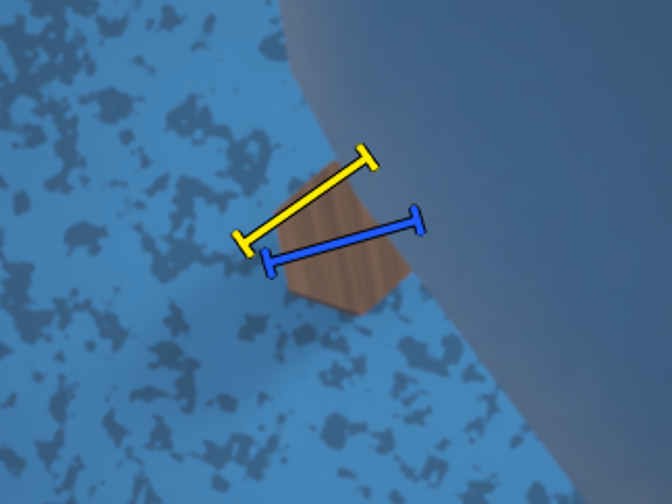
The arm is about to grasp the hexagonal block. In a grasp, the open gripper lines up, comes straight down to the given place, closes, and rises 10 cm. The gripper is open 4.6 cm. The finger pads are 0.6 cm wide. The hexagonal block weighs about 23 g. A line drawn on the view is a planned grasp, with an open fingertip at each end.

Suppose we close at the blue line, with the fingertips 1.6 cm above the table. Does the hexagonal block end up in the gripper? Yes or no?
Yes
